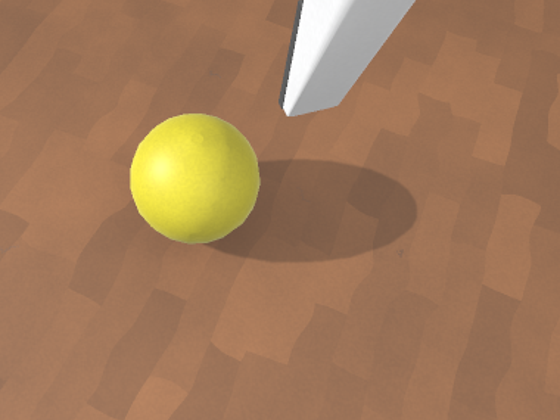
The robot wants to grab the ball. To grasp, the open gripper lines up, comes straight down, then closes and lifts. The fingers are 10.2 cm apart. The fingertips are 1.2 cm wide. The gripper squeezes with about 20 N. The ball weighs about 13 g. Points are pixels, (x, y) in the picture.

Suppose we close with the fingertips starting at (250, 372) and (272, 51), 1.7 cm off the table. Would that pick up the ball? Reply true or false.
false
